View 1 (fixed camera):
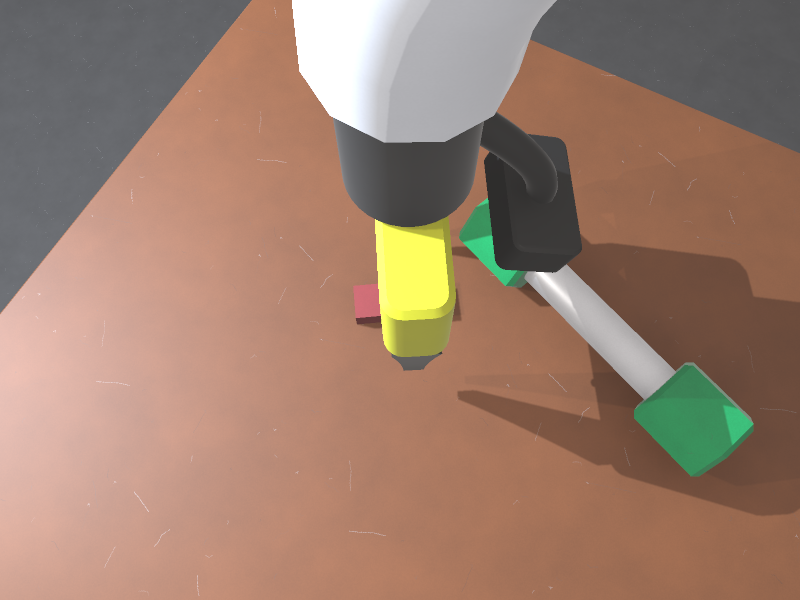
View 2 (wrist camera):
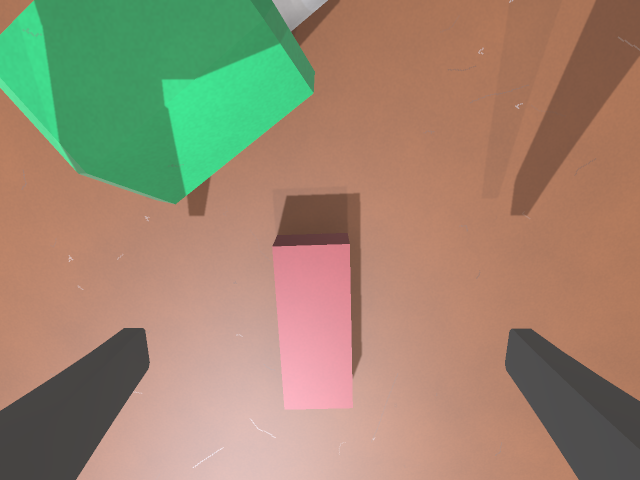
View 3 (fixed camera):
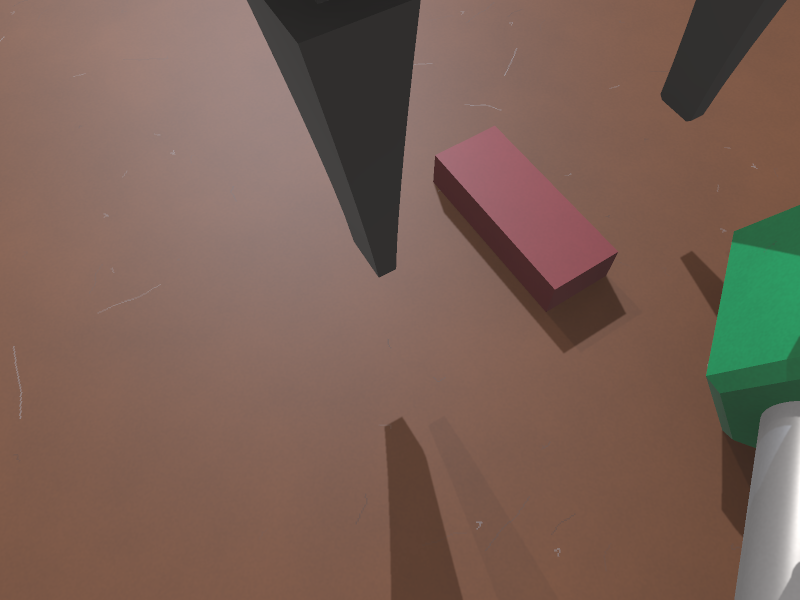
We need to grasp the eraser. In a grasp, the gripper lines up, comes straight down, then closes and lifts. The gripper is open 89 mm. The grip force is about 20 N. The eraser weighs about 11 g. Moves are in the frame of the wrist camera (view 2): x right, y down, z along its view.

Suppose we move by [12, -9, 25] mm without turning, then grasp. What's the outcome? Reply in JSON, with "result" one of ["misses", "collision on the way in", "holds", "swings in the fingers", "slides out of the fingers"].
{"result": "holds"}

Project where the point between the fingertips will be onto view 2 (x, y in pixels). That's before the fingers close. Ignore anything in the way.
[362, 297]

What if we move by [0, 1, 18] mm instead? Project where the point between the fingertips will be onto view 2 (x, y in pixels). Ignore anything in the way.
[325, 335]
